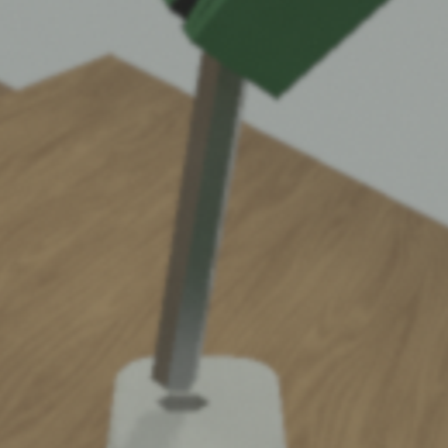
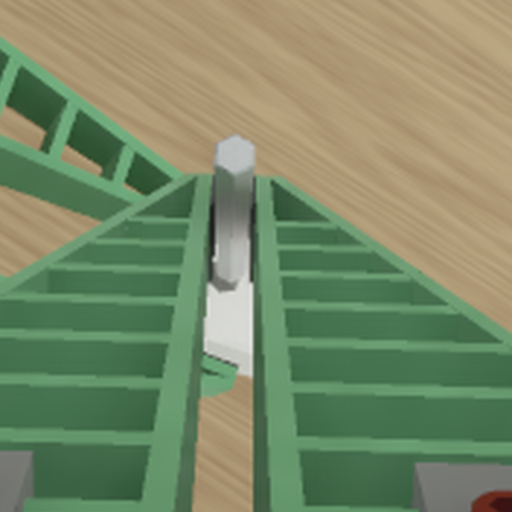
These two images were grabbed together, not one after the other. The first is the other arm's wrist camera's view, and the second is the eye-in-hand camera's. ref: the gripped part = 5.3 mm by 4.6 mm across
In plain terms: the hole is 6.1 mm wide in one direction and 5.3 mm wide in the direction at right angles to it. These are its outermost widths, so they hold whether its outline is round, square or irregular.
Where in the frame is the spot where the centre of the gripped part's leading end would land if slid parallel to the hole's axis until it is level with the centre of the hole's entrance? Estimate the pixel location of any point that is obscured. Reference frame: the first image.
(173, 401)

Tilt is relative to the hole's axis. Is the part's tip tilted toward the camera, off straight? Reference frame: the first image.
No.

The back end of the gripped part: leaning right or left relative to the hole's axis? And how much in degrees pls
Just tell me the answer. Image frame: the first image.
8° right

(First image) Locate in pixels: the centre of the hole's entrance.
(182, 402)

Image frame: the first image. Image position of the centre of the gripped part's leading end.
(173, 381)

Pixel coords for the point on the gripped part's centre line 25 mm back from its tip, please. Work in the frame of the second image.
(231, 238)

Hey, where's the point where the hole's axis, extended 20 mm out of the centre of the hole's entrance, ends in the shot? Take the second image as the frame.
(249, 243)

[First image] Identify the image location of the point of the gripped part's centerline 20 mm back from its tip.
(200, 215)

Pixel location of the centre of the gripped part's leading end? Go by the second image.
(230, 267)

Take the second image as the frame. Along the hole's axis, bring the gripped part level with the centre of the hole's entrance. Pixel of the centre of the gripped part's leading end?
(228, 271)

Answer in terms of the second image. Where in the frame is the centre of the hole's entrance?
(224, 276)

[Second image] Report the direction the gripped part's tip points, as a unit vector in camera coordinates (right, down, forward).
[-0.04, 0.25, 0.97]

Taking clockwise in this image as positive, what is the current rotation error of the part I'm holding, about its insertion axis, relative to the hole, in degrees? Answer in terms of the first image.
-15°

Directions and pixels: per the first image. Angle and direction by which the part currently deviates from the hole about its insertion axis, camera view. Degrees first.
15° counterclockwise

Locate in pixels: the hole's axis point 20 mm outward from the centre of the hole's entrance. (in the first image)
(184, 226)

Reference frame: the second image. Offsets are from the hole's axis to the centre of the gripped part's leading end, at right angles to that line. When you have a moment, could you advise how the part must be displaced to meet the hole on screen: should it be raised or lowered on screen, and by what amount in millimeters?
Lowered, 0.9 mm

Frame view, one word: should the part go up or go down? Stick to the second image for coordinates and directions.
down

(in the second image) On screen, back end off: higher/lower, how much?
Lower, 5°

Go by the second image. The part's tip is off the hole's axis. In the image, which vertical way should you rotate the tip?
Down
